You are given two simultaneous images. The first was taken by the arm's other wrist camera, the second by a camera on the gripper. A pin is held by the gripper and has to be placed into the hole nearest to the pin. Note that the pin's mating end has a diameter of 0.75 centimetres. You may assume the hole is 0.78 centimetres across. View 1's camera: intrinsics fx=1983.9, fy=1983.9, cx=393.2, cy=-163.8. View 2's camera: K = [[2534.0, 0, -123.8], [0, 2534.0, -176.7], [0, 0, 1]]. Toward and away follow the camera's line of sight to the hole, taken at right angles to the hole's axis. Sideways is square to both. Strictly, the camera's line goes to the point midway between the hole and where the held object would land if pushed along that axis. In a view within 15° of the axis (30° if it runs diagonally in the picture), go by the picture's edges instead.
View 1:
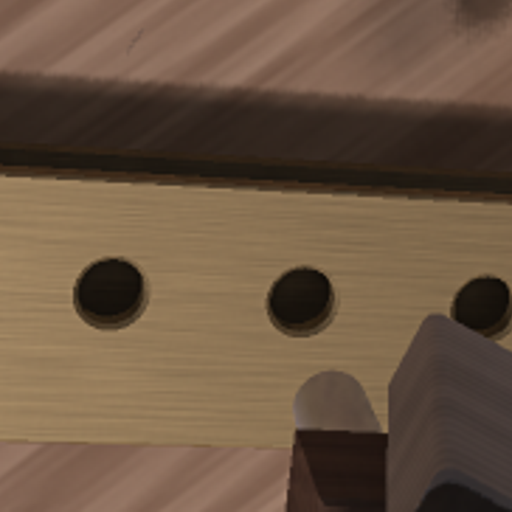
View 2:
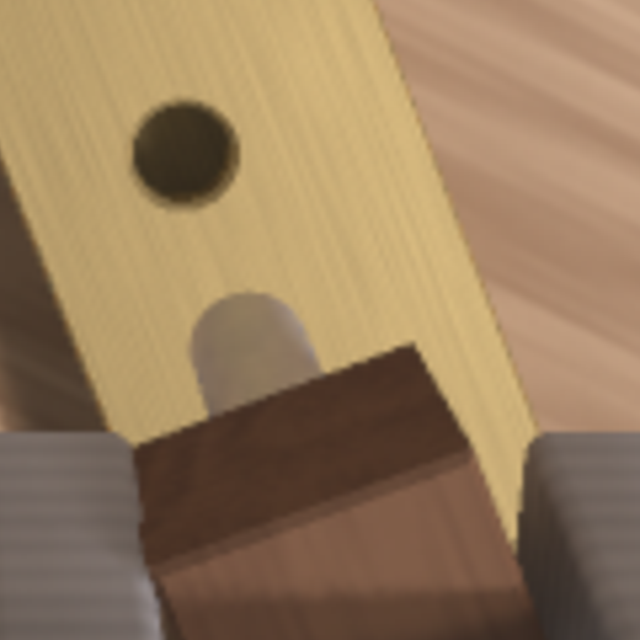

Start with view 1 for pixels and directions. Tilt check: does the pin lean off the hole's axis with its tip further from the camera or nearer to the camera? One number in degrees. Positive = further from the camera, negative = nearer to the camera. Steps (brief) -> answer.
If it were straight, the pin would be seen about 26° from end-on
It's seen about 23° from end-on
Its tail end leans 26 - 23 = 3° nearer to the camera, so its tip points further from the camera
So: 3

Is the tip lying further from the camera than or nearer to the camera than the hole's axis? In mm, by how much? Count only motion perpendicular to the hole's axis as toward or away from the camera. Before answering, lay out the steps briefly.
View 1: tip at x=330, y=406, hole at x=303, y=301
View 2: tip at x=248, y=347, hole at x=182, y=155
Let g be the gap along the axis, d the offset away from view 1's camera, and s the offset to the right in view 1
s ≈ -2.7 mm
In view 1 it looks 10.3 mm out along the axis: 0.4 g + 0.92 d + 0.01 s = 10.3
In view 2 it looks 12.6 mm out along the axis: 0.24 g - 0.43 d - 0.87 s = 12.6
Solving: g = 35.3 mm, d = -4.1 mm
So: nearer, 4.1 mm

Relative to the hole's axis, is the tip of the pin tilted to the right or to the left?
right
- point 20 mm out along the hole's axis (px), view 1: x=339, y=367
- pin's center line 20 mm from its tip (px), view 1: x=363, y=489
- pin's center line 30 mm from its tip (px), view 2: x=327, y=553
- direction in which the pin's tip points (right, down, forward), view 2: [0.01, -0.15, 0.99]
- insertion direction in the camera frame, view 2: [0.00, -0.09, 1.00]
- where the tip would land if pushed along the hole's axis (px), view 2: x=182, y=216
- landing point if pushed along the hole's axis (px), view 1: x=268, y=285

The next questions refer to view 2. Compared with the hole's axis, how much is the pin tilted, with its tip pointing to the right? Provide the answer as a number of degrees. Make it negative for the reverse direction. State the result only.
0
